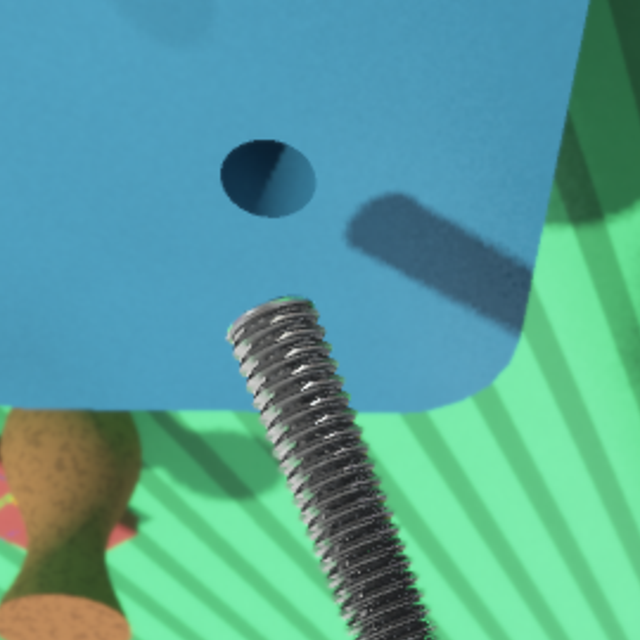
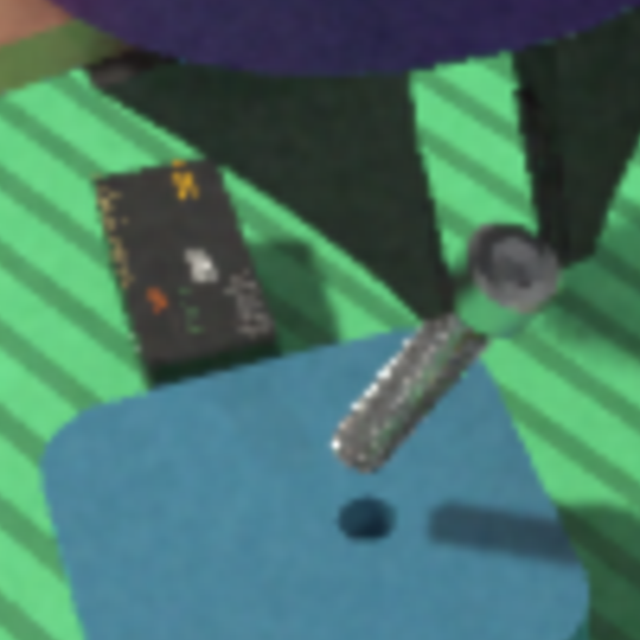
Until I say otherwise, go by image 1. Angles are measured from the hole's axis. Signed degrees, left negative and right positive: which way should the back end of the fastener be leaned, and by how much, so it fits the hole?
-21°

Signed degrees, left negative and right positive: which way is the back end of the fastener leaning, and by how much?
+21°

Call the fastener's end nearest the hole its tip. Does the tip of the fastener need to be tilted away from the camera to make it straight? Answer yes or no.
yes

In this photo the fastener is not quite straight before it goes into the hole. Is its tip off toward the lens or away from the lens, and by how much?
Toward the lens, 21°

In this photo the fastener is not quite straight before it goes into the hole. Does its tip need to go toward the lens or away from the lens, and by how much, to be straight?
Away from the lens, 21°
